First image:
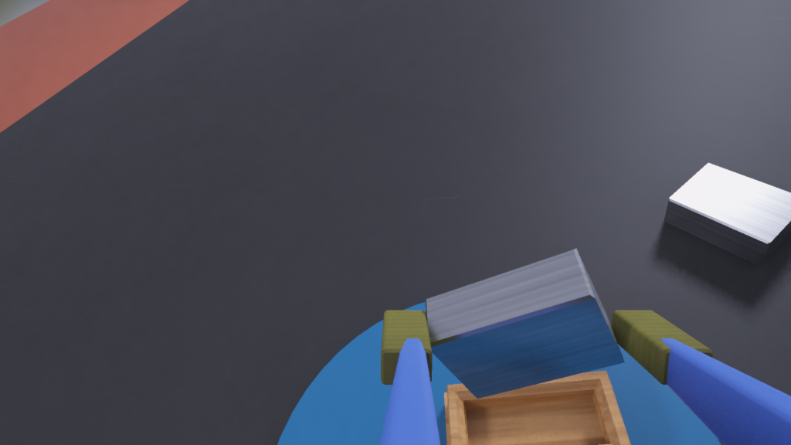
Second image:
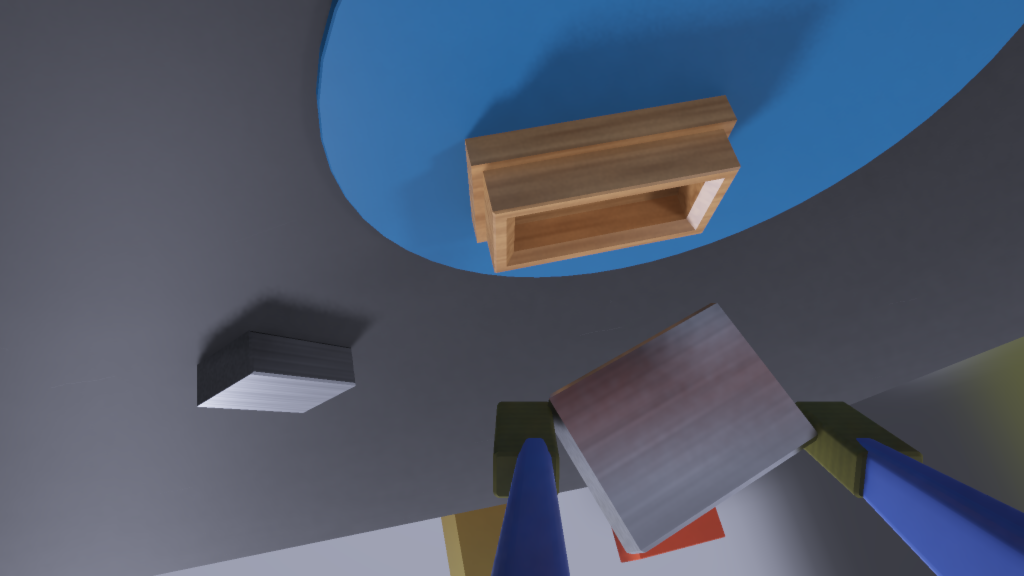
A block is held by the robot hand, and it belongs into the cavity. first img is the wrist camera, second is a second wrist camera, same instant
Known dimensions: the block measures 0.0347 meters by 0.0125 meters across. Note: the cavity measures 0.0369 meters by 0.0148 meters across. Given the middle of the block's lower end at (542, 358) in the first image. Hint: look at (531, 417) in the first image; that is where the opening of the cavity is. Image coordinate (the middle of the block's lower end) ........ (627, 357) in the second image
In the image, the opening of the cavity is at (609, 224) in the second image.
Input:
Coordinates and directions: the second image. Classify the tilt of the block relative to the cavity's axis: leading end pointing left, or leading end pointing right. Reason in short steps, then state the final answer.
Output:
Leading end at (627, 357)
20 mm back along its center line: (694, 456)
If it were straight, that would be at (663, 469)
The difference has a component of 34.0 px right
At about 6.05 px/mm, that's 34.0 / 6.05 = 5.6 mm
Its tail end leans asin(5.6 / 20) = 16° that way, so its leading end points left
=> left
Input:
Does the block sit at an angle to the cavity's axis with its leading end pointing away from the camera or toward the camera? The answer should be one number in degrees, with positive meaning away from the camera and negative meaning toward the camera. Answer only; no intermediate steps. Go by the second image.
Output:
-5
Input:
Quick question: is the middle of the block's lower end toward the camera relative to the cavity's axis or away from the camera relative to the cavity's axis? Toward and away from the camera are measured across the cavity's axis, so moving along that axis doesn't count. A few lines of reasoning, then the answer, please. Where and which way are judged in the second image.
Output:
The second image: leading end at (627, 357), cavity at (609, 224)
The first image: leading end at (542, 358), cavity at (531, 417)
Let g be the gap along the axis, d the offset away from the second image's camera, and s the offset to the right in the second image
s ≈ -4.5 mm
In the second image it looks 23.7 mm out along the axis: 0.89 g + 0.46 d + 0.01 s = 23.7
In the first image it looks 13.3 mm out along the axis: 0.39 g + 0.84 d - 0.37 s = 13.3
Solving: g = 25.7 mm, d = 1.9 mm
=> away
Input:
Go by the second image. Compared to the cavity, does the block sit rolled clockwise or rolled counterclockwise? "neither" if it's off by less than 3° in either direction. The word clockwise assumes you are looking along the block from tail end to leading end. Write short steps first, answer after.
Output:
Across its leading end, its midline runs from (548, 402) to (702, 314)
Matched to the cavity, that would run from (548, 402) to (701, 315)
So it's rolled about 1° counterclockwise
=> neither
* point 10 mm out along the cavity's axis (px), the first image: (530, 401)
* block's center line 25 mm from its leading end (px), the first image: (504, 304)
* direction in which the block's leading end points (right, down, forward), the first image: [0.50, 0.63, 0.60]
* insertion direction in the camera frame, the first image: [0.22, 0.70, 0.67]
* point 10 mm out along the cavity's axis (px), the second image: (624, 269)
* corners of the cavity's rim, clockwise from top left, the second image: (517, 222), (711, 186), (689, 226), (516, 260)
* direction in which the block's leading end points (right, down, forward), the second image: [-0.50, -0.79, 0.37]
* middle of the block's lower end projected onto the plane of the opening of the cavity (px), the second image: (589, 236)
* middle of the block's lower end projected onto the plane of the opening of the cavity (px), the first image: (543, 405)
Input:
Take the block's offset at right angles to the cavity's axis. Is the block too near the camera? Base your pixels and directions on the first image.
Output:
No
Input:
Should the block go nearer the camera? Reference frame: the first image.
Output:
Yes
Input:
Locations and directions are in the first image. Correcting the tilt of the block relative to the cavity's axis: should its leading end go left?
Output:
yes
